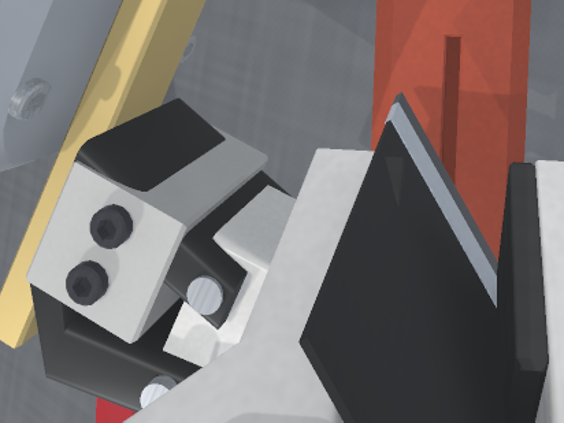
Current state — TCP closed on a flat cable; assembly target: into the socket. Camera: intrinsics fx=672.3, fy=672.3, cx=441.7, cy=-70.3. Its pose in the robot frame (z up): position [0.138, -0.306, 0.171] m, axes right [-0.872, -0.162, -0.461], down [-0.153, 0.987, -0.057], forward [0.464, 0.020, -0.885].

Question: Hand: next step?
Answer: Roll the flat cable 32 degrees clockwise, as seen from its rear end. Move the flat cable 4 mm closer to the camera. Then guide it straight in.
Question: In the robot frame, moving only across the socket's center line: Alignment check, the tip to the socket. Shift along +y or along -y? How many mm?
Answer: 4 mm -y
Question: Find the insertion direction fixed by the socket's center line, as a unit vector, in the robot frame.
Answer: [0.43, 0.00, -0.90]
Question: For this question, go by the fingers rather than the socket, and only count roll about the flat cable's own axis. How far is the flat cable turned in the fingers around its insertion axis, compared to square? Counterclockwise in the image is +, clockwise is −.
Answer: 32°
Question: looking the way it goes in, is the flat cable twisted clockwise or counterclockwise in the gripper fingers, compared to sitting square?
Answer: counterclockwise
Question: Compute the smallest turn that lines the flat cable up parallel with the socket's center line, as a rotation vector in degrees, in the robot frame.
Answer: [0, 0, 0]
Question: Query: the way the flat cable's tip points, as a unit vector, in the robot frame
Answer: [0.43, 0.00, -0.90]
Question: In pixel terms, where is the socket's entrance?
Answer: [449, 136]
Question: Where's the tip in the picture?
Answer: [448, 181]
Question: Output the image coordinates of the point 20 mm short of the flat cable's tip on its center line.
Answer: [441, 279]
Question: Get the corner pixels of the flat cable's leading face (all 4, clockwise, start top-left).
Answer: [396, 96], [402, 93], [500, 265], [494, 269]
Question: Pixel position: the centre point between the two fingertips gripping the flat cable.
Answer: [454, 216]
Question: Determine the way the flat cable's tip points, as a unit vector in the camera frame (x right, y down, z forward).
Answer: [0.04, -0.01, 1.00]
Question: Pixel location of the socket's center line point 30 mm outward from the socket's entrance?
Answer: [439, 275]
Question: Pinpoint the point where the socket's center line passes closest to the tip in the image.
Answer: [449, 146]
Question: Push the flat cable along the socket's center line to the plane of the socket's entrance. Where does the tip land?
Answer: [449, 169]
